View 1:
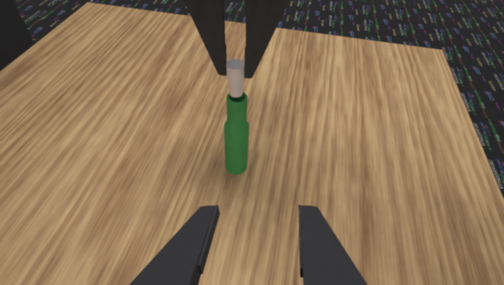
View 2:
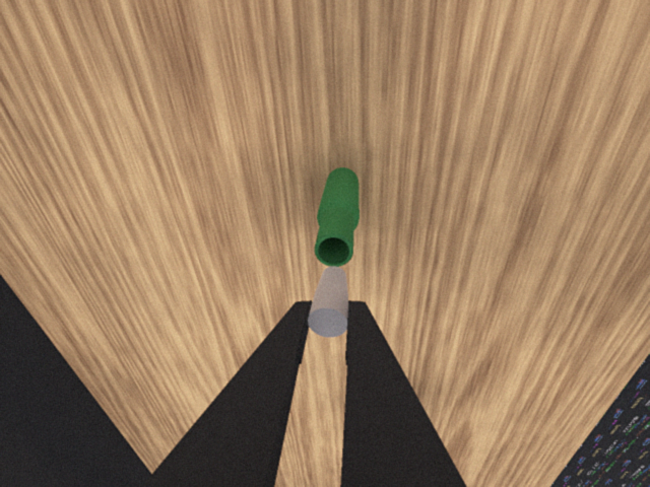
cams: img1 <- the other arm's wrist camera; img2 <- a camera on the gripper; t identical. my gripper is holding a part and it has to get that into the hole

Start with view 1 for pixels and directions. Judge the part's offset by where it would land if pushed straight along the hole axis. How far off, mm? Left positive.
0.9 mm
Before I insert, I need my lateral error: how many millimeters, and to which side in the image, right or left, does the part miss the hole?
0.9 mm, left
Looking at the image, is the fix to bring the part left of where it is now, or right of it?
The fix is to bring it right.
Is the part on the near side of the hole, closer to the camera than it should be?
Yes
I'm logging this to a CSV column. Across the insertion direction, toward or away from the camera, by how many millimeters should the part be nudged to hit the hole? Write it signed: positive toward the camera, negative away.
-6.8
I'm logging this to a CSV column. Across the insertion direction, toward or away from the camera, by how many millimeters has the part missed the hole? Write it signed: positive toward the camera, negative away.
6.8
